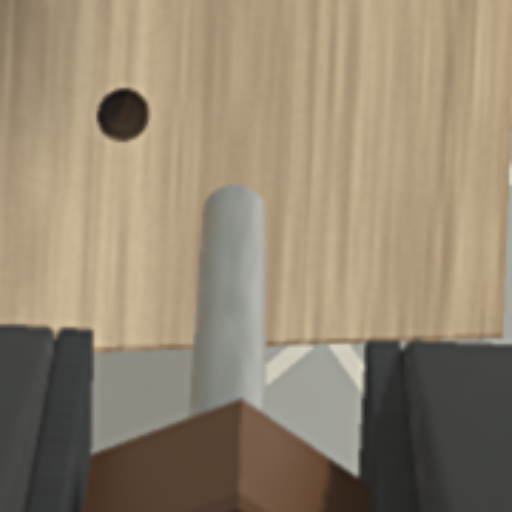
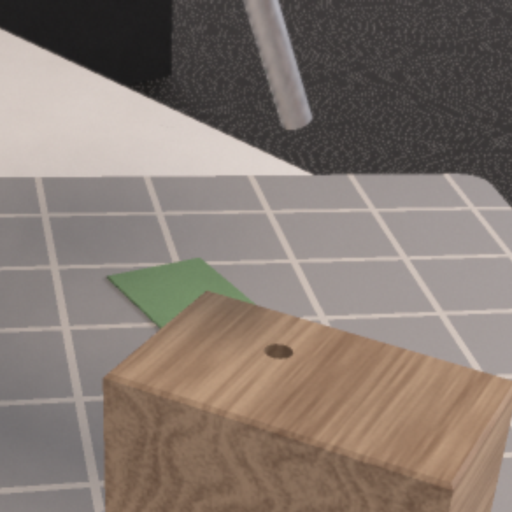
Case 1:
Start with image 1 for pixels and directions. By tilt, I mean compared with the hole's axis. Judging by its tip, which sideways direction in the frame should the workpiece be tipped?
Left
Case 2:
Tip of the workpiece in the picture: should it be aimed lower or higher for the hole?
lower
